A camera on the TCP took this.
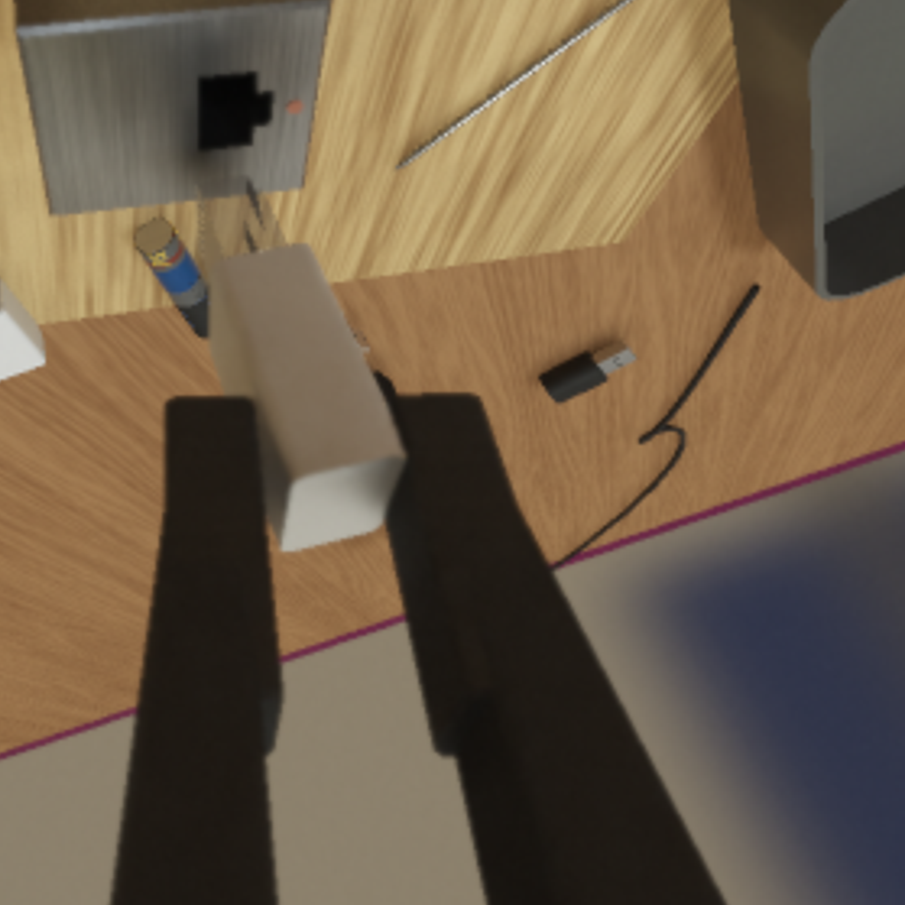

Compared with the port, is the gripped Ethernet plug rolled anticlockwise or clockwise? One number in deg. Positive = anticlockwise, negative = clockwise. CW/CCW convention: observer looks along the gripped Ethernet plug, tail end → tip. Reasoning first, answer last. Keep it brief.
Across its tip, its midline runs from (188, 216) to (253, 203)
Matched to the port, that would run from (188, 216) to (253, 203)
So it's rolled about 0°
Answer: 0
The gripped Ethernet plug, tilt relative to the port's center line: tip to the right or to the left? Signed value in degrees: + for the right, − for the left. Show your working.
Tip at (220, 209)
30 mm back along its center line: (298, 404)
If it were straight, that would be at (268, 415)
The difference has a component of 32.0 px to the right
At about 9.37 px/mm, that's 32.0 / 9.37 = 3.4 mm
Its tail end leans asin(3.4 / 30) = 7° that way, so its tip points to the left
Answer: -7
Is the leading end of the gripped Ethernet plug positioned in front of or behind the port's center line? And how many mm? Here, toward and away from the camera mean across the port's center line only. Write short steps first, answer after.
Tip at (220, 209), port at (226, 112)
Gap along the axis ≈ 6.7 mm
Pushed straight in, it lands at (212, 173)
Its miss has a component of 55.2 px away from the viewer
Scale that way ≈ 5.48 px/mm
Offset = 55.2 / 5.48 = 10.1 mm
Answer: 10.1 mm behind
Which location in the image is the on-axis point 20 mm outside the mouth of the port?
(258, 232)
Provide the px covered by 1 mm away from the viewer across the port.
5.9
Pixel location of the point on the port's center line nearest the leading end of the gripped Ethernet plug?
(236, 149)
